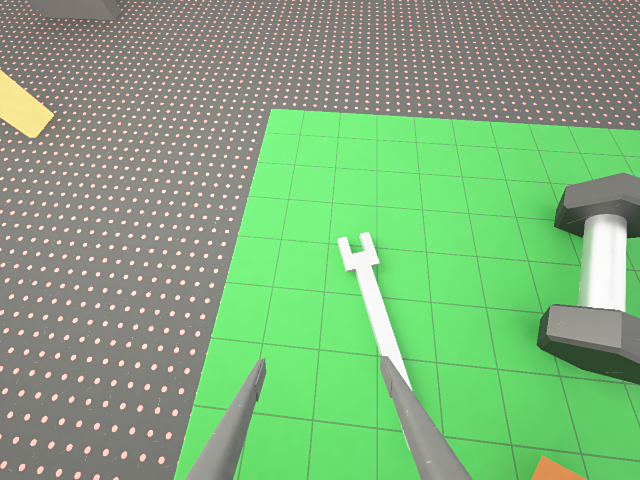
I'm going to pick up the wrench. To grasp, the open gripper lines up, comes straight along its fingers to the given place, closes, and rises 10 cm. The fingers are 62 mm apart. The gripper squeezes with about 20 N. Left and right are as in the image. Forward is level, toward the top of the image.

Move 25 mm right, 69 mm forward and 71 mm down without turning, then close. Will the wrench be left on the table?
Yes.

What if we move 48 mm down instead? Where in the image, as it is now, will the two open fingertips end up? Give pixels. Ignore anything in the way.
(280, 357) and (364, 355)

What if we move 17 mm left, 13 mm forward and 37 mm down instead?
(255, 339) and (342, 336)

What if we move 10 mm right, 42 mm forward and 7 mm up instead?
(286, 284) and (392, 282)

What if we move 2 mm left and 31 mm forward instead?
(267, 305) and (371, 303)

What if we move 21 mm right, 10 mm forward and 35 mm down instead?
(308, 343) and (396, 341)

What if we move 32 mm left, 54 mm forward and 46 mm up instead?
(181, 240) and (319, 236)

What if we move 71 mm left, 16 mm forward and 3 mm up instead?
(140, 332) and (251, 329)
